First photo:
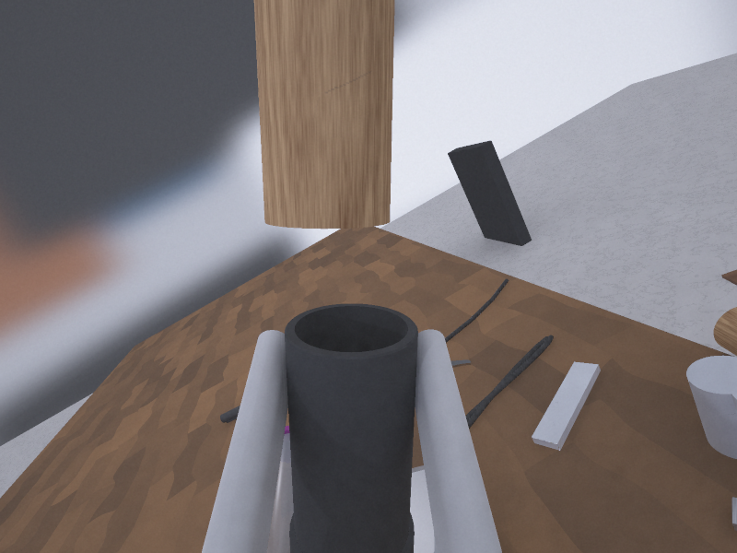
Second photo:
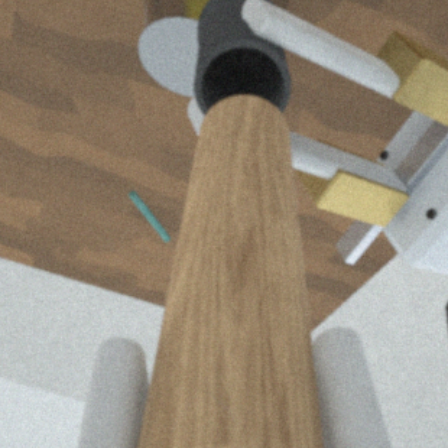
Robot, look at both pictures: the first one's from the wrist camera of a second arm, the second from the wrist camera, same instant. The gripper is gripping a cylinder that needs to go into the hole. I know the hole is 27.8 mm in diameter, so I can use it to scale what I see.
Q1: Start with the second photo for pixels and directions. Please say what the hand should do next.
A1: Tilt the cylinder's rear end 2.0 degrees right, pivoting on its tip. Move the cylinder 5.9 mm closer to the camera. Then push it straight in.
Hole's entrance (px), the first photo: [351, 326]
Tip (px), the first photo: [328, 220]
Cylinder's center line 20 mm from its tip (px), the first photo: [326, 125]
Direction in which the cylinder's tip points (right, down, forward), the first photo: [0.00, 0.97, 0.23]
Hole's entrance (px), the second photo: [242, 88]
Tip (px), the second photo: [244, 138]
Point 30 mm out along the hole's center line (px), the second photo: [244, 125]
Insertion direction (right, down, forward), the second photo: [-0.01, -0.55, 0.83]
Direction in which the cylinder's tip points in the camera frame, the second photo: [0.03, -0.53, 0.85]
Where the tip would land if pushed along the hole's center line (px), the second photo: [242, 105]
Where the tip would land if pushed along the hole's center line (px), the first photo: [330, 331]
